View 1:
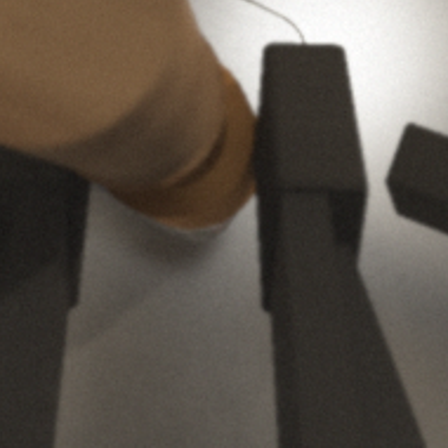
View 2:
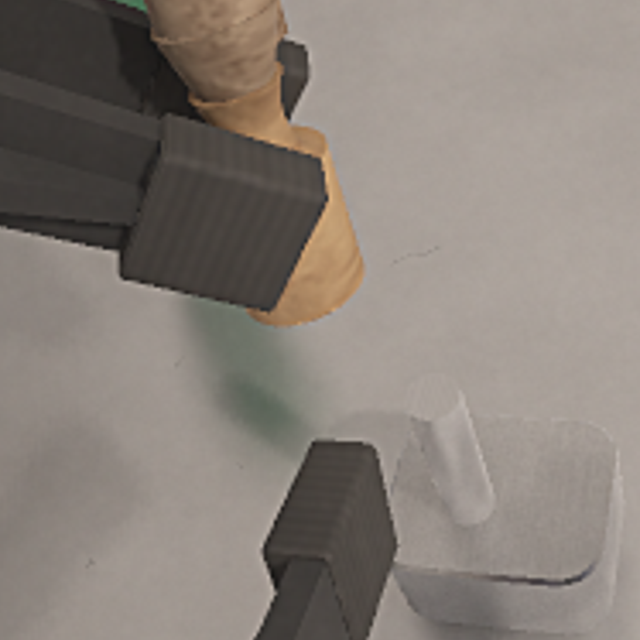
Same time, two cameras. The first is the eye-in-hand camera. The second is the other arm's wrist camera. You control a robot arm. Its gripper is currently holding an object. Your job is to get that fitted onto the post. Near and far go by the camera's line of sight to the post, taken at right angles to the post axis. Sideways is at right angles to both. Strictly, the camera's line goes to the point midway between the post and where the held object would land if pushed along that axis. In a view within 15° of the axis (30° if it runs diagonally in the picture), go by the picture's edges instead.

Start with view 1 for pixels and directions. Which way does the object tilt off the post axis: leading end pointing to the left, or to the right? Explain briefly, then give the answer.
Leading end at [192, 152]
50 mm back along its center line: [113, 75]
If it were straight, that would be at [203, 77]
The difference has a component of 90.3 px to the left
At about 12.86 px/mm, that's 90.3 / 12.86 = 7.0 mm
Its top leans asin(7.0 / 50) = 8° that way, so its leading end points to the right
So: right

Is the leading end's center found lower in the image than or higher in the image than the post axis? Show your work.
Leading end at [192, 152], post at [186, 93]
Gap along the axis ≈ 30.2 mm
Pushed straight on, it lands at [188, 177]
Its miss has a component of 83.9 px toward the bottom of the picture
Scale that way ≈ 7.09 px/mm
Offset = 83.9 / 7.09 = 11.8 mm
So: lower
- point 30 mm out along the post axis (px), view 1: [189, 53]
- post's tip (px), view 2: [432, 396]
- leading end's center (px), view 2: [304, 285]
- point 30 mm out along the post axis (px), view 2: [387, 259]
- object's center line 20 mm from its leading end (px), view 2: [259, 158]
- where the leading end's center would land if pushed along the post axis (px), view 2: [360, 420]
